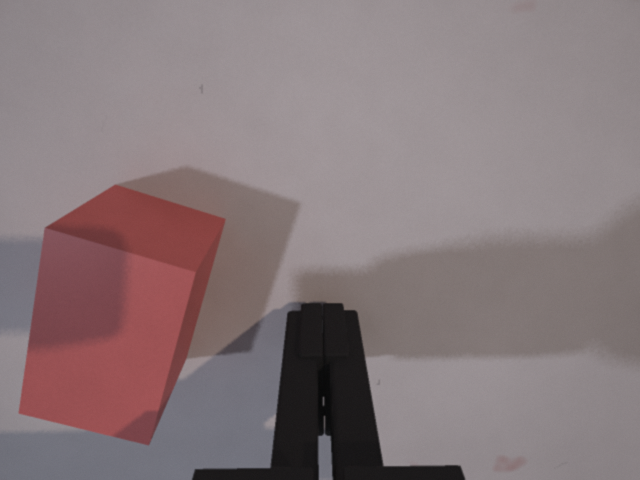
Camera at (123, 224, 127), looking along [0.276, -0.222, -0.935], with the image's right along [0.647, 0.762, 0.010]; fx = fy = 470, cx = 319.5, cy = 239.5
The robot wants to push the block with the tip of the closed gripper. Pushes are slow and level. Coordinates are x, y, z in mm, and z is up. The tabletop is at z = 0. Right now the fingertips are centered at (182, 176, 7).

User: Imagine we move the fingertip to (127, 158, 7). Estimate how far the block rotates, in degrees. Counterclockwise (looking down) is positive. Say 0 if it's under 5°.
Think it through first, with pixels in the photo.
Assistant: The push goes from (322, 339) to (140, 246).
In the photo, it goes mostly left.
The center of mass is at (131, 307). Projected to the push's height, it's at (145, 289).
The push's line passes above the center of mass.
Pushing left, above the center of mass, turns it counterclockwise.
Answer: 25
